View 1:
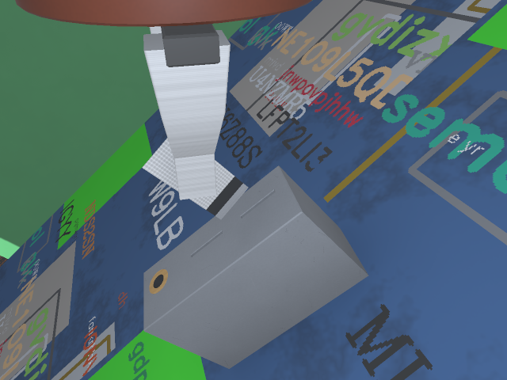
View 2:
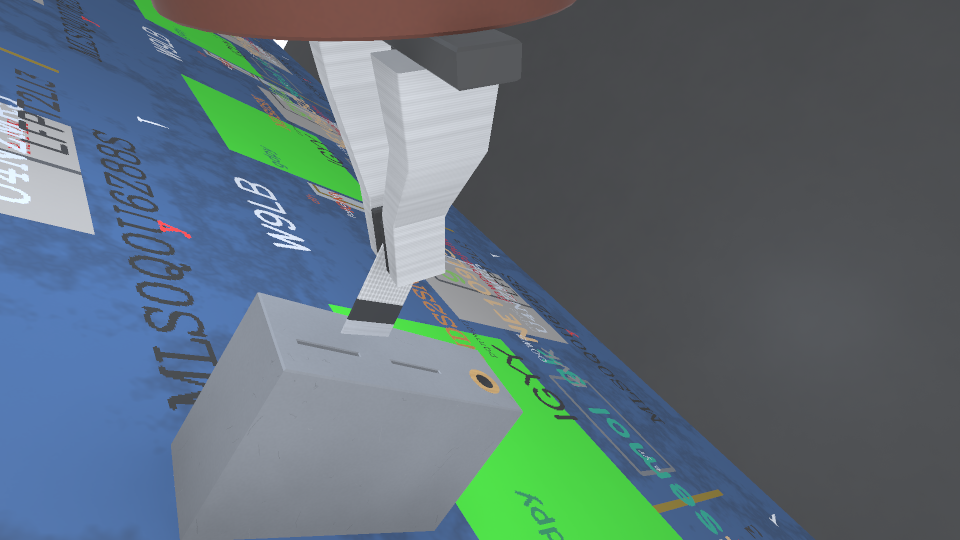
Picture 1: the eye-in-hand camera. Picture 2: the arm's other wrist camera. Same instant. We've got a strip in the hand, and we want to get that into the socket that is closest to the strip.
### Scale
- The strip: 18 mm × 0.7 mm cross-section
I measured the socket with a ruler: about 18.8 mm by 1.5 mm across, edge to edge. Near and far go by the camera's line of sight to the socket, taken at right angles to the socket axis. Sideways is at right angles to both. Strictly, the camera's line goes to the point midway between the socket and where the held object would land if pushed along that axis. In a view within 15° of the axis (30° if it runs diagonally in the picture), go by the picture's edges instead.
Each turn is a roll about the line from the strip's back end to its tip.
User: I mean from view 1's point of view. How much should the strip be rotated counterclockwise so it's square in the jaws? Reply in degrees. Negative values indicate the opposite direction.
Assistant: -17
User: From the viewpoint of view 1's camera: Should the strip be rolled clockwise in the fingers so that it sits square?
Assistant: Yes
